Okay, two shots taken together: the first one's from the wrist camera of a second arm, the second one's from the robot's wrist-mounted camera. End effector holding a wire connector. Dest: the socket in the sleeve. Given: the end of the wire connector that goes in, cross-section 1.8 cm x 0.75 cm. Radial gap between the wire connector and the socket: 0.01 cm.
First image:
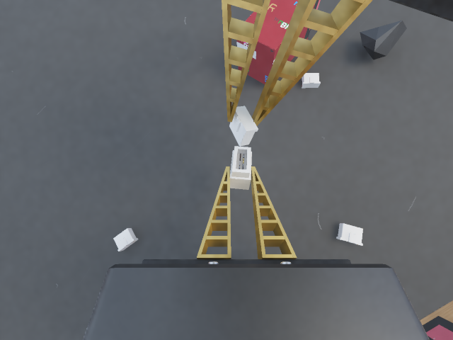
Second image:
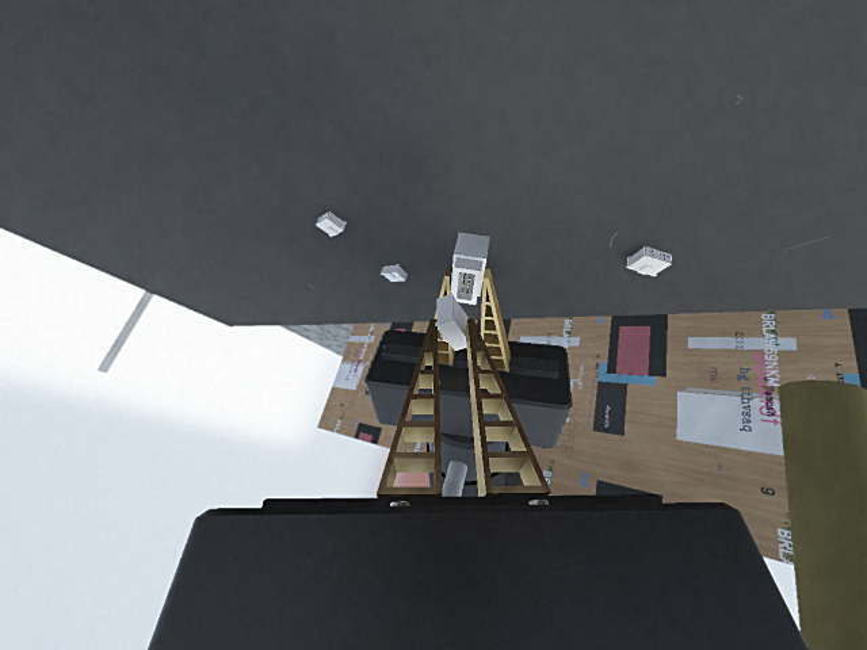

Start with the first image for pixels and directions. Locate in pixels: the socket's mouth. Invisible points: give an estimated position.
[241, 158]
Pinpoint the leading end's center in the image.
[239, 135]
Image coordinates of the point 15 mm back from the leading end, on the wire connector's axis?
[245, 118]
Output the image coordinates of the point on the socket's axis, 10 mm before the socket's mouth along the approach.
[242, 150]
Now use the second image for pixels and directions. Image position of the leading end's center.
[452, 308]
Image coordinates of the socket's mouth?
[465, 287]
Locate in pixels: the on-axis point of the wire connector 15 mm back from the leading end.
[454, 335]
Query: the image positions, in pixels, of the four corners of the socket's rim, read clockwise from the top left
[458, 271], [475, 274], [471, 300], [456, 298]
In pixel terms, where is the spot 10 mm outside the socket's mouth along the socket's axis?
[462, 302]
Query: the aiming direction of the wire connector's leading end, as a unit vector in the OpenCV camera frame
[-0.01, -0.78, 0.62]
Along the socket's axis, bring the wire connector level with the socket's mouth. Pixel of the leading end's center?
[459, 277]
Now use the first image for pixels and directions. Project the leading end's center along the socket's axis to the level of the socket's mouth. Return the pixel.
[237, 152]
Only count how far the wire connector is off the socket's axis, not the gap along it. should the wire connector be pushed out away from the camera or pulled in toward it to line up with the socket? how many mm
pulled in toward the camera, 5.4 mm
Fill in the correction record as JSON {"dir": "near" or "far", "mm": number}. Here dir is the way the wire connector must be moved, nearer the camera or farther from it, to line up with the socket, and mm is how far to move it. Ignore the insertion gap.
{"dir": "near", "mm": 5.4}
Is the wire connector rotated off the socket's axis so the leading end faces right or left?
Left
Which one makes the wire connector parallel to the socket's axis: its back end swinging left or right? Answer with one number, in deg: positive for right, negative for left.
-12
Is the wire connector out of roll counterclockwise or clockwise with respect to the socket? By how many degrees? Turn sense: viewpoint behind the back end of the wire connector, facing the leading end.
Counterclockwise, 28°
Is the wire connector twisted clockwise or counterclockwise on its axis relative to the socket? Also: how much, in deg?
Counterclockwise, 28°
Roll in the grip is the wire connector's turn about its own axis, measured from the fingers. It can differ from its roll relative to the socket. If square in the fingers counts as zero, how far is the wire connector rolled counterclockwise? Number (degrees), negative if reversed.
+28
